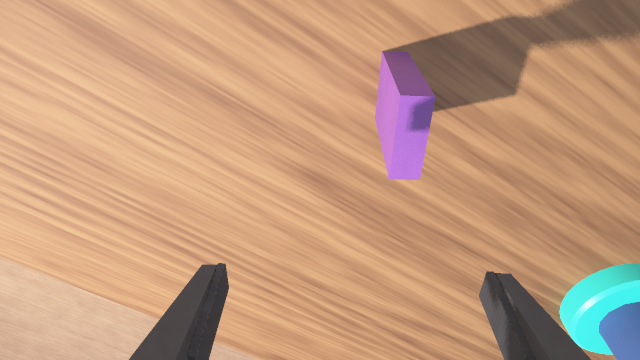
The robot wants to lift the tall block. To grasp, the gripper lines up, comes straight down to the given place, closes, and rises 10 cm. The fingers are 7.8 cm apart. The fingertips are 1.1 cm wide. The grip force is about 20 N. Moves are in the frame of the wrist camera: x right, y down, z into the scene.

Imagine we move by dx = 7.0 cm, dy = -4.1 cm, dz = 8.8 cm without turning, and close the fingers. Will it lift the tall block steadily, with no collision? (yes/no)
no

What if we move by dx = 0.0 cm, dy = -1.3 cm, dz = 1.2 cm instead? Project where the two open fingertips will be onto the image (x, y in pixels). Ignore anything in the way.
(236, 228) and (467, 235)

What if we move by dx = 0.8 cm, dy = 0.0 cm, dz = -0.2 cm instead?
(253, 276) and (512, 284)

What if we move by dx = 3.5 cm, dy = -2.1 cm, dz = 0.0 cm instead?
(341, 206) and (596, 213)

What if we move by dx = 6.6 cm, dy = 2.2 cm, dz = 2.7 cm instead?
(419, 317) and (629, 324)
